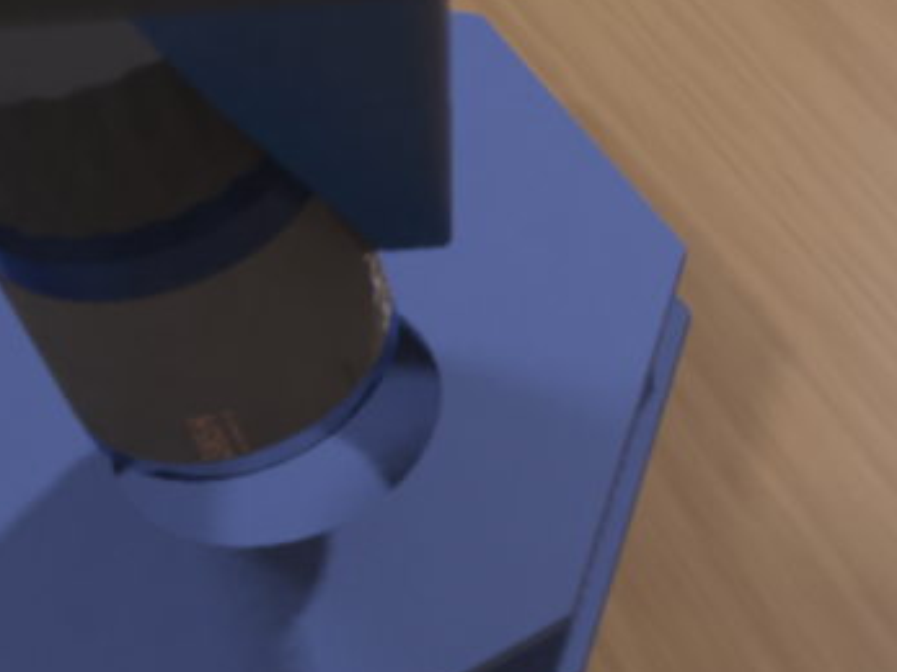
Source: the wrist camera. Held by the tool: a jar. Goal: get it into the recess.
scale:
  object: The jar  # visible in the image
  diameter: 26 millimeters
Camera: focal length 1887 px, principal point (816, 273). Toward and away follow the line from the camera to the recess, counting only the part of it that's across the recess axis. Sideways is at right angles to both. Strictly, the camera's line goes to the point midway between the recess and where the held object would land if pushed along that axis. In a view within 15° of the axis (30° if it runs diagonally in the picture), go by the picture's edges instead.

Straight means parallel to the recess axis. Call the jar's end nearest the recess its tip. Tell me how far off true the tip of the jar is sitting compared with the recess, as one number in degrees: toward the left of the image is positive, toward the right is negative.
-4°
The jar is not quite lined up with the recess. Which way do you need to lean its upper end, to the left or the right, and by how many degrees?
To the right, 4°
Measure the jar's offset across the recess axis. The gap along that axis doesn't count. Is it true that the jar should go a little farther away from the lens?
Yes
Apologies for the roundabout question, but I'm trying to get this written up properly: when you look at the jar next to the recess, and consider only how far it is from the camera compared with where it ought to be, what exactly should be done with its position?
Move it farther from the camera
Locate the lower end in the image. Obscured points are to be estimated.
(244, 366)
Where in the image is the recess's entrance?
(276, 409)
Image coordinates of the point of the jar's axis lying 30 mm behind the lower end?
(118, 93)
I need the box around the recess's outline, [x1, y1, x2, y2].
[108, 287, 441, 545]
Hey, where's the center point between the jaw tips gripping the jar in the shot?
(196, 223)
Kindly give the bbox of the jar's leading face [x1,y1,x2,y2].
[108, 266, 378, 475]
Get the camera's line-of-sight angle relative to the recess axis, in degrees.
41°
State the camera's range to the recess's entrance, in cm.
16.9 cm
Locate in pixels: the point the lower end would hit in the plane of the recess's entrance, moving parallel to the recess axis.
(269, 437)
